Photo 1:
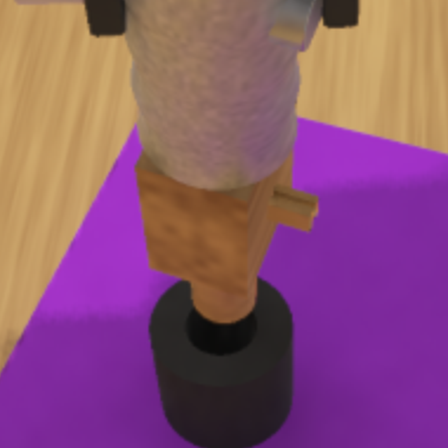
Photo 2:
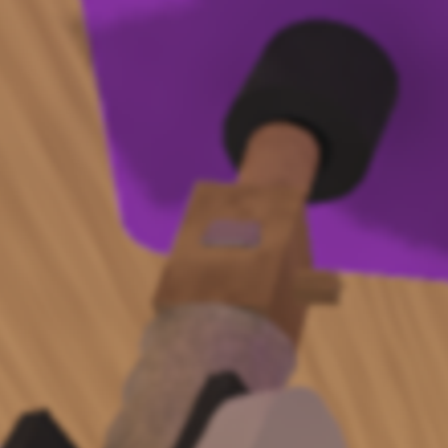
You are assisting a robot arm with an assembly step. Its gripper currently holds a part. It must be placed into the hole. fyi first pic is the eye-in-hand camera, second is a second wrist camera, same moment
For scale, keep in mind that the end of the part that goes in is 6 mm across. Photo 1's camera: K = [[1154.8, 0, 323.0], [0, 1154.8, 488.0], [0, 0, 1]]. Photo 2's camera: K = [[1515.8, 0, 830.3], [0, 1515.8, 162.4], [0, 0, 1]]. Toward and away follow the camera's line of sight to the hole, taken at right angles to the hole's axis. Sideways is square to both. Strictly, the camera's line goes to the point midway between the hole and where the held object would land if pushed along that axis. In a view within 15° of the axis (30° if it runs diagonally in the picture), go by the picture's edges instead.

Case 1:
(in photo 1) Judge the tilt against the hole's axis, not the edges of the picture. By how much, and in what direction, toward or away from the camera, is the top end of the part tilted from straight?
7° toward the camera

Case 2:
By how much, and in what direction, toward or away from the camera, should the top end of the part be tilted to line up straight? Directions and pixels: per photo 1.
7° away from the camera

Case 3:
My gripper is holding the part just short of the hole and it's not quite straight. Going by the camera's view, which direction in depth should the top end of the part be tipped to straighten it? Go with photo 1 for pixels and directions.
Away from the camera

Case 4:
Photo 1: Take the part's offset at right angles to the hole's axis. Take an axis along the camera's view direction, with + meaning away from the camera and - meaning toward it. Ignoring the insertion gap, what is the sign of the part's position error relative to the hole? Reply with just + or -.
+
